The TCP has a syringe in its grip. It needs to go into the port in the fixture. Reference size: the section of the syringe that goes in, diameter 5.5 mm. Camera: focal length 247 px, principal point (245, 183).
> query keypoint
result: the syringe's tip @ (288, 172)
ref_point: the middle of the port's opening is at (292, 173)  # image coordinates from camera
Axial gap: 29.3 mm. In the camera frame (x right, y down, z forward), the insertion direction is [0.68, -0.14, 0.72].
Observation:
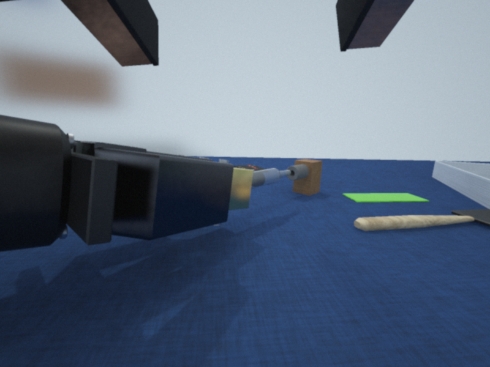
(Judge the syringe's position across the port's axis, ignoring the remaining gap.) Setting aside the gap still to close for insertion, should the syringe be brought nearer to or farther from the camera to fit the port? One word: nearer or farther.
farther

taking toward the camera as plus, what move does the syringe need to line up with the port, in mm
-16 mm

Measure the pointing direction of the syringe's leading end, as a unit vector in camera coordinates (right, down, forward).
[0.67, -0.14, 0.73]

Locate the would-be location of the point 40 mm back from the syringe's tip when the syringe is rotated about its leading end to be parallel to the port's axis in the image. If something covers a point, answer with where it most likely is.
(257, 178)

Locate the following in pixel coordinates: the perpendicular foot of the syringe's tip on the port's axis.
(273, 176)

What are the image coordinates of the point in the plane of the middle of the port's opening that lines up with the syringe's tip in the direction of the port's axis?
(306, 169)
